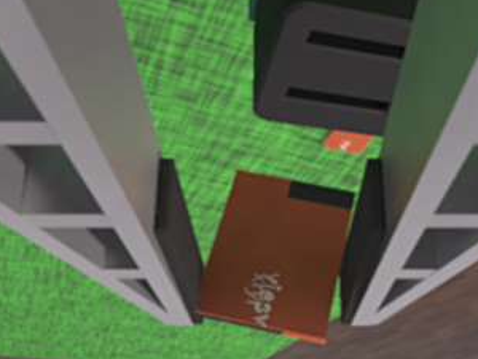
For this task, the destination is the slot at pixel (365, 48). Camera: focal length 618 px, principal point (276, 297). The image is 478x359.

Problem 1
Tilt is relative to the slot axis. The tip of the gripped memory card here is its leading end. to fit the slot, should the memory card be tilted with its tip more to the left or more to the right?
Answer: left

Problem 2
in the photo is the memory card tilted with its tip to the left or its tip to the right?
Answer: right

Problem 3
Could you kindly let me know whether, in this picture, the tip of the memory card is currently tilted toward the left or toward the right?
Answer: The tip is tilted toward the right.

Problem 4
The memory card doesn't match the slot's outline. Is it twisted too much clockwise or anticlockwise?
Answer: anticlockwise

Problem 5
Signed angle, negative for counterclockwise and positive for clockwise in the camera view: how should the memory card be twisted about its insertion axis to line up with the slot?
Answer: 13°

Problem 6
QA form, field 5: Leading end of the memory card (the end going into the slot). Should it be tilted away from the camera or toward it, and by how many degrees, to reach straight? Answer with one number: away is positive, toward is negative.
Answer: -8°

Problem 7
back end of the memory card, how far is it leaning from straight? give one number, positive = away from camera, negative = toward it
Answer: -8°

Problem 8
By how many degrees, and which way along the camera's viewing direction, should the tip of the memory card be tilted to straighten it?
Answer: 8° toward the camera

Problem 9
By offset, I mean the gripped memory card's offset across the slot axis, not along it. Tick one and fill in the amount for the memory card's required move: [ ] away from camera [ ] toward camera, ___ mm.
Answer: Away from camera, 3 mm

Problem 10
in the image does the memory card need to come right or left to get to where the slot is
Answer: right

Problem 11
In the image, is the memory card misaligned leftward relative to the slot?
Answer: Yes
